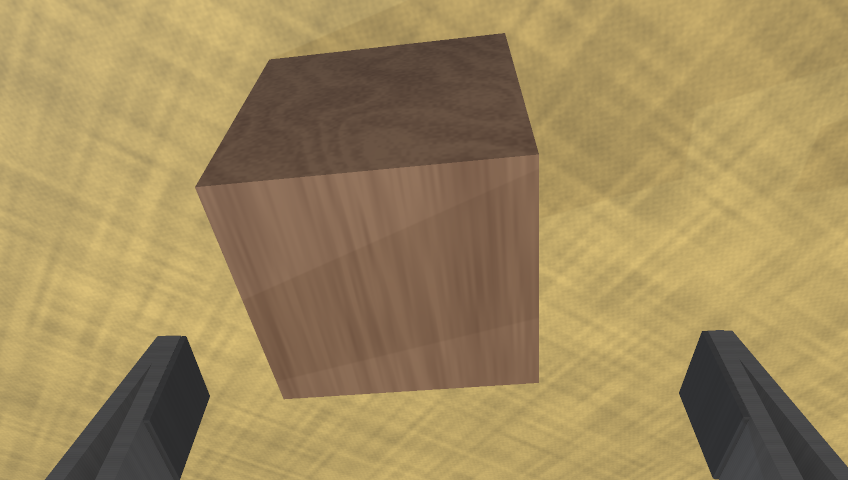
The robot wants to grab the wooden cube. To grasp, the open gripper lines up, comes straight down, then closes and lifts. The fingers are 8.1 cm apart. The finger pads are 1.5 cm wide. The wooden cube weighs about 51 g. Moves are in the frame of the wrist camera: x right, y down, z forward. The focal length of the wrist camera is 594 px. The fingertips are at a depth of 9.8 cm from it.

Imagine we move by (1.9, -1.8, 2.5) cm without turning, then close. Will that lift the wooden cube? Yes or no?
No

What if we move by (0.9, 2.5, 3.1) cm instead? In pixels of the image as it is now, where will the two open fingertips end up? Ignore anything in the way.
(293, 451) and (667, 450)

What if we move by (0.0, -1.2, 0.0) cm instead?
(199, 294) and (689, 288)

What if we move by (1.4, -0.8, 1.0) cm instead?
(295, 311) and (740, 307)
